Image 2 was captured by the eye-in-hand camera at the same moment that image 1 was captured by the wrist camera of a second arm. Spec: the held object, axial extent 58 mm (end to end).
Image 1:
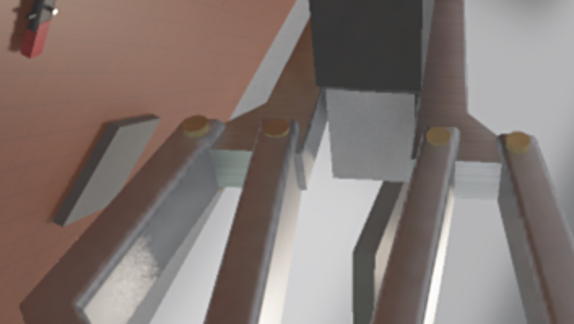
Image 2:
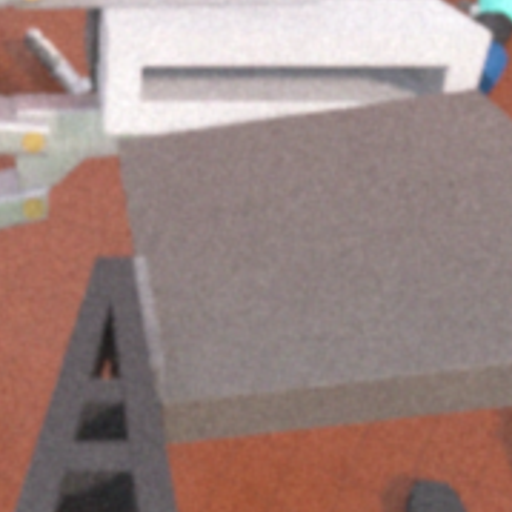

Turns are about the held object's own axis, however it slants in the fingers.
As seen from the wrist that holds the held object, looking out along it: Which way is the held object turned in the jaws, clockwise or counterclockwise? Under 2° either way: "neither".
Counterclockwise
